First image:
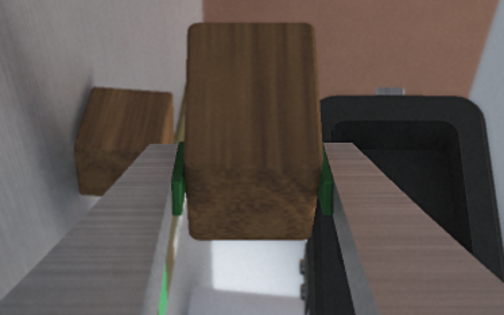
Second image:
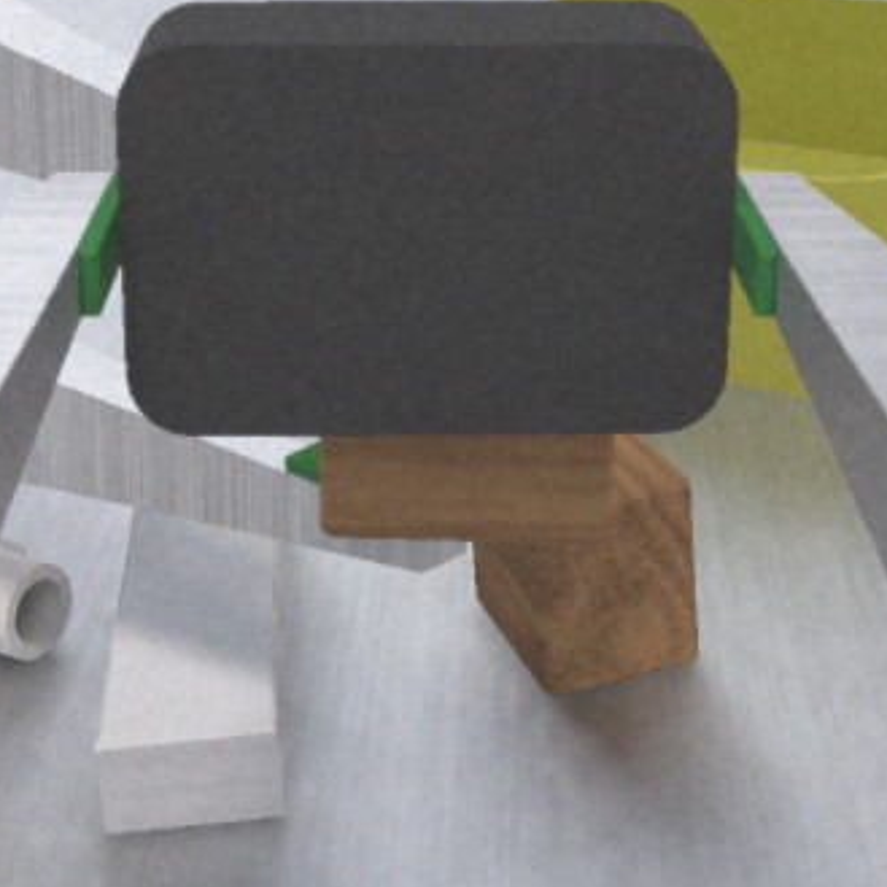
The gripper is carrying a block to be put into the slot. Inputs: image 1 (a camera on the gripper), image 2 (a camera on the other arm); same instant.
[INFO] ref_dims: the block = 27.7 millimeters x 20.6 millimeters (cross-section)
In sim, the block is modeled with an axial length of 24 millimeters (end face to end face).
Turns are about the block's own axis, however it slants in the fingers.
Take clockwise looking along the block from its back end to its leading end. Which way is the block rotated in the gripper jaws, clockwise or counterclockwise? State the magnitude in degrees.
0°
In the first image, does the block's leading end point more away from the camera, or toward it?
away
